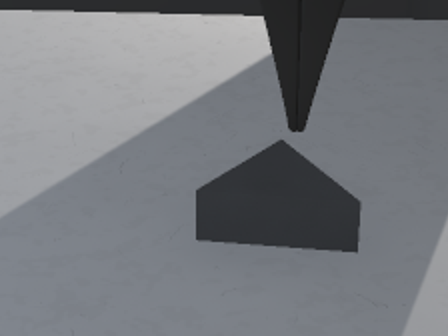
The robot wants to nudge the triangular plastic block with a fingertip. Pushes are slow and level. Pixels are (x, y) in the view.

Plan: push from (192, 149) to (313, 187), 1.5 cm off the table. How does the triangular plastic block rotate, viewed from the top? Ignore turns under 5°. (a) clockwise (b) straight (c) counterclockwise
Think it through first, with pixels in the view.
In the view, it goes mostly right.
The center of mass is at (278, 200). Projected to the push's height, it's at (278, 193).
The push's line passes above the center of mass.
Pushing right, above the center of mass, turns it clockwise.
Answer: a
